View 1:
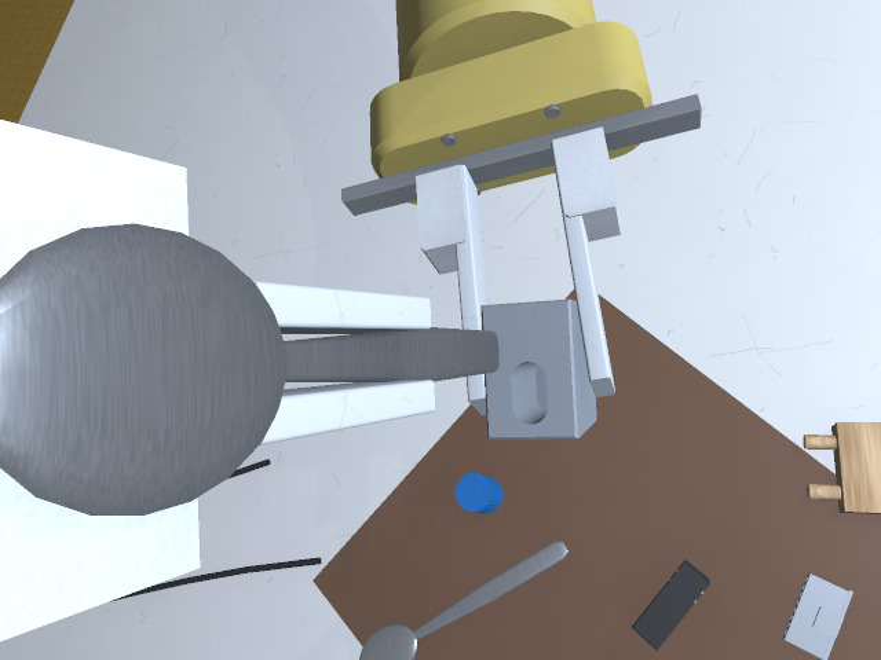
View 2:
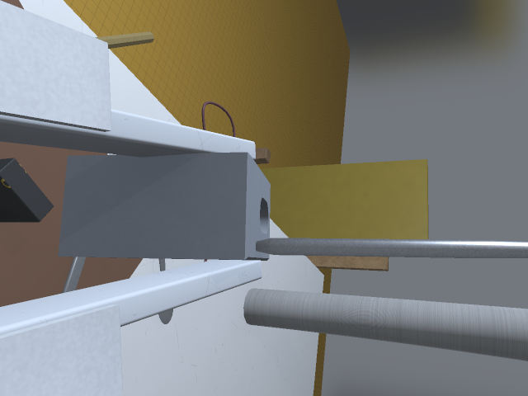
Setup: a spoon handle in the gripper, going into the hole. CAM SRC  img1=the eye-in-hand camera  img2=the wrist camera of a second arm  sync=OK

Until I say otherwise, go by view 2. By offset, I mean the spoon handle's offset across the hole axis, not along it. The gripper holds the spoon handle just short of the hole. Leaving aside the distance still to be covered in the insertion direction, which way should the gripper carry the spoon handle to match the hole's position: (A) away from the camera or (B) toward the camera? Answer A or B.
A
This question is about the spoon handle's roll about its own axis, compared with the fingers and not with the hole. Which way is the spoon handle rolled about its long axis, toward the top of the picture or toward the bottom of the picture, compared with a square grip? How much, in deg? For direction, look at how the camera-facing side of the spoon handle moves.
0.0°
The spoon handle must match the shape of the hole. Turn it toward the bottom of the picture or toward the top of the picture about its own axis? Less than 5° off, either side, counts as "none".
none
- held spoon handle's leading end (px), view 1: (494, 351)
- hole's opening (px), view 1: (529, 393)
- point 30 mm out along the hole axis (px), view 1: (502, 402)
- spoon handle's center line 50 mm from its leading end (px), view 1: (434, 354)
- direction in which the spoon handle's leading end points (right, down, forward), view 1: [0.33, 0.02, 0.95]
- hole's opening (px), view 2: (264, 216)
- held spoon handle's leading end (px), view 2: (257, 246)
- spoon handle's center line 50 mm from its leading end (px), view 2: (463, 249)
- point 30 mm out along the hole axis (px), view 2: (370, 216)
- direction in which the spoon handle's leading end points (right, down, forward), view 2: [-0.99, 0.00, 0.15]
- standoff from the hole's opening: 0.2 mm
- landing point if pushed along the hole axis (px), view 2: (257, 246)
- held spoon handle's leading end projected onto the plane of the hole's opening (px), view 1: (494, 351)
